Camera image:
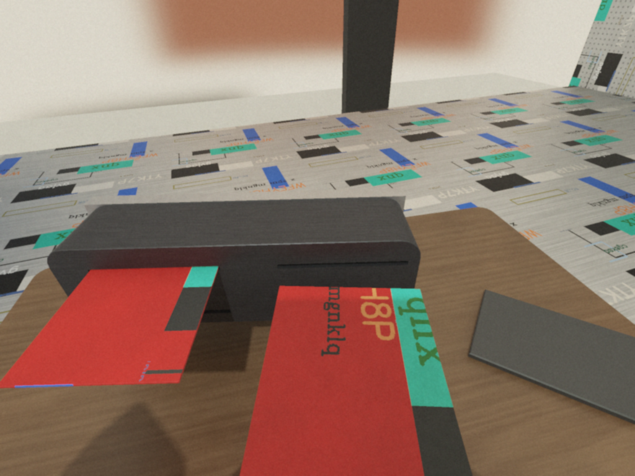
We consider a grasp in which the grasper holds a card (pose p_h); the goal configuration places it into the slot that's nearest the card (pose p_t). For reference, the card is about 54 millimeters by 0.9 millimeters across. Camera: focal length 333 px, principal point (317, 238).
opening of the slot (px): (342, 264)
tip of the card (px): (348, 288)
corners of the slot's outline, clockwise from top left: (277, 264), (408, 260), (407, 264), (277, 268)
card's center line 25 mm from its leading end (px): (350, 341)
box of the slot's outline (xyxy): [277, 260, 408, 268]
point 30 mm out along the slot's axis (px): (349, 320)
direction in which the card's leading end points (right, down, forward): [0.05, -0.57, 0.82]
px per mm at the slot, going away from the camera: 1.8
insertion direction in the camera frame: [-0.02, -0.58, 0.81]
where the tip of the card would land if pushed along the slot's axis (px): (345, 264)
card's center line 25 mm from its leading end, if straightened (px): (356, 342)
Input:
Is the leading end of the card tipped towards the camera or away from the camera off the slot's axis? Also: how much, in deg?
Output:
1° away
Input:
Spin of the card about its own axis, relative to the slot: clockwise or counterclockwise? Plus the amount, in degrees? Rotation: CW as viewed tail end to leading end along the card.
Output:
0°
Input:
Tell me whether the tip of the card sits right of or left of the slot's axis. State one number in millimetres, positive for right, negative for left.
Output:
+1.3
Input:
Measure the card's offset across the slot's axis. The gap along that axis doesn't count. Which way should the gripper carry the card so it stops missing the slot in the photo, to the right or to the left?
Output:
It should carry it to the left.
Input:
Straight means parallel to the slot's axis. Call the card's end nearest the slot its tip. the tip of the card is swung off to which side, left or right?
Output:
right
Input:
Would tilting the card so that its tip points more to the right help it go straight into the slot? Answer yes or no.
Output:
no
